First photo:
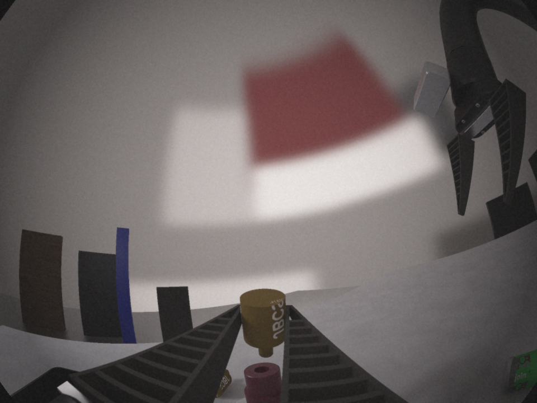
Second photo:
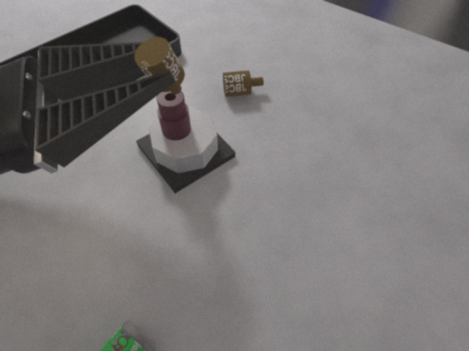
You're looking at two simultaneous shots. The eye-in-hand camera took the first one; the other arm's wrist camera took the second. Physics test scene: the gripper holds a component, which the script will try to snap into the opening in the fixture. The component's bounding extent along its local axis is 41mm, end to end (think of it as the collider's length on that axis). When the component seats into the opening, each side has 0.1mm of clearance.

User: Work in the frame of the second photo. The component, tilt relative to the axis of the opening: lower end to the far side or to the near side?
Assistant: Far side
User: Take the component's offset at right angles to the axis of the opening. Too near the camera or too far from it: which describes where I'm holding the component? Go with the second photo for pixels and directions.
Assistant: Too near the camera.
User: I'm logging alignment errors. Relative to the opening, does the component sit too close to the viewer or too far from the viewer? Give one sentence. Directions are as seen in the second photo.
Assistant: It sits too close to the viewer.
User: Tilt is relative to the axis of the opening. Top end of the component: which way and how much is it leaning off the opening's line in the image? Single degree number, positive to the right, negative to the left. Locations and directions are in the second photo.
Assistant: -17°
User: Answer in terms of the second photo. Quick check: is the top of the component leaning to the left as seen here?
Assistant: Yes.
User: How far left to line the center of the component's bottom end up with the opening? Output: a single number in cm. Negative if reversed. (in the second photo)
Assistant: 0.57
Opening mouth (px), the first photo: (261, 369)
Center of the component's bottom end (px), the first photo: (266, 353)
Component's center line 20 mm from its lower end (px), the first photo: (264, 328)
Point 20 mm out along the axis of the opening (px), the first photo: (257, 341)
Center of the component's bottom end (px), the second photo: (176, 89)
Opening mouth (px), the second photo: (170, 96)
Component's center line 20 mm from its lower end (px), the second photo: (165, 72)
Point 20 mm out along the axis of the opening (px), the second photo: (166, 76)
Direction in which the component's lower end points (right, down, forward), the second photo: [0.24, 0.38, 0.89]
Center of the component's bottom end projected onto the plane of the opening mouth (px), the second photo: (177, 98)
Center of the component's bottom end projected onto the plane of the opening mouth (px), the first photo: (267, 365)
